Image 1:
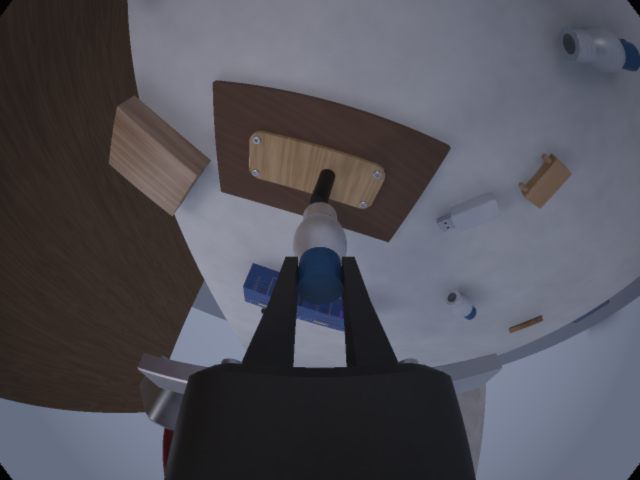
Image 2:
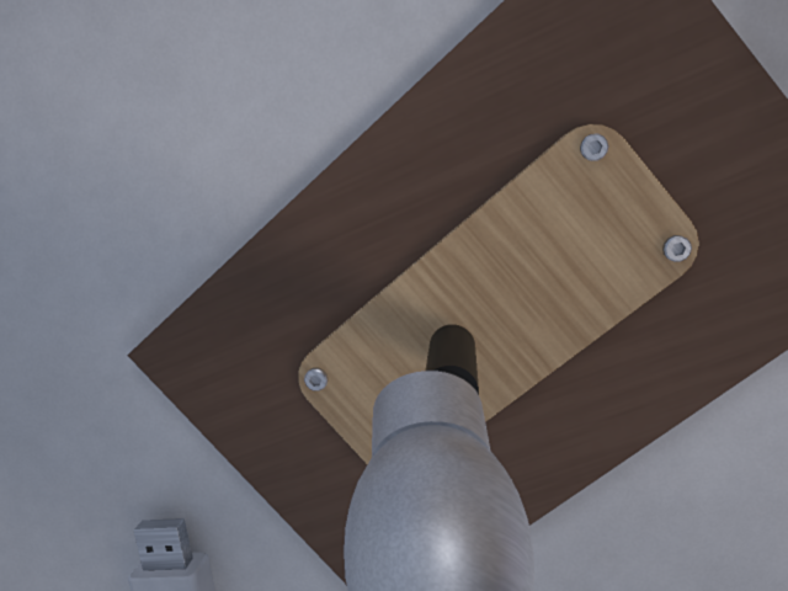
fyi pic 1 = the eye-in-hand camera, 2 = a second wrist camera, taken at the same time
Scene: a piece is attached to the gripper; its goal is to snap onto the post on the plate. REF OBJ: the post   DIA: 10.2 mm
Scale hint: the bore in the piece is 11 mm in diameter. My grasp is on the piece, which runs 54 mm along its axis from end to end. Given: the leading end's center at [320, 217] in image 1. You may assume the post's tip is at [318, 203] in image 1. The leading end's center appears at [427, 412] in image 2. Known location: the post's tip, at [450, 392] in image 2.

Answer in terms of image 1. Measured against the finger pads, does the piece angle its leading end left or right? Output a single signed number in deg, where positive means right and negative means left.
0.0
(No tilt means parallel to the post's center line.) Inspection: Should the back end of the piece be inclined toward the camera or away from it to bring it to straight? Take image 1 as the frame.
The back end should be inclined 19.1° away from the camera.
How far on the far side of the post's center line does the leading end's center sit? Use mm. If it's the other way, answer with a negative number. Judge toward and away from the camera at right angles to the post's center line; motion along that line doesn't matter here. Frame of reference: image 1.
+2.0
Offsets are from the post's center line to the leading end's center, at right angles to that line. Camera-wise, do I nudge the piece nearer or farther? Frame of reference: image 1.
nearer
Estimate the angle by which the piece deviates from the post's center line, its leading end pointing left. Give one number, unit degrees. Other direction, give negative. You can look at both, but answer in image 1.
+8.0
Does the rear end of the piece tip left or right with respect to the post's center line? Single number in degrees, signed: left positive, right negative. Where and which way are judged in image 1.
-8.0
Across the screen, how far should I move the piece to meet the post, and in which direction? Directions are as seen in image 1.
3.2 mm to the left
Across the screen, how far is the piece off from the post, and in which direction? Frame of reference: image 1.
3.2 mm to the right
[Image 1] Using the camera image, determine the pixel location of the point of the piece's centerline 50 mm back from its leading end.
[320, 282]
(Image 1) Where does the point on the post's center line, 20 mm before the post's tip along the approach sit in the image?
[309, 229]
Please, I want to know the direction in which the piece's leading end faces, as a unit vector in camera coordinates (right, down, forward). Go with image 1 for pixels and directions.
[0.00, -0.57, 0.82]
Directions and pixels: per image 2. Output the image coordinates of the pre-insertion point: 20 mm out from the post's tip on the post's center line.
[448, 443]
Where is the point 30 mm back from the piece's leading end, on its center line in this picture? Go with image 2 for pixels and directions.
[439, 577]
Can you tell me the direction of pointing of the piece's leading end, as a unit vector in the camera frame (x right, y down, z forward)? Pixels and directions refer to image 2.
[0.00, -0.54, 0.84]
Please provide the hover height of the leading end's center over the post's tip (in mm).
7.9 mm
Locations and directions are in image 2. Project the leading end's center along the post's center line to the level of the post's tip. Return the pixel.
[429, 394]
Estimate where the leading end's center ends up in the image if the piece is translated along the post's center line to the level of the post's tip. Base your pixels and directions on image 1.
[323, 207]
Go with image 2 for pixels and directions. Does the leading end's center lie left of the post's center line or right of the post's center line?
Left
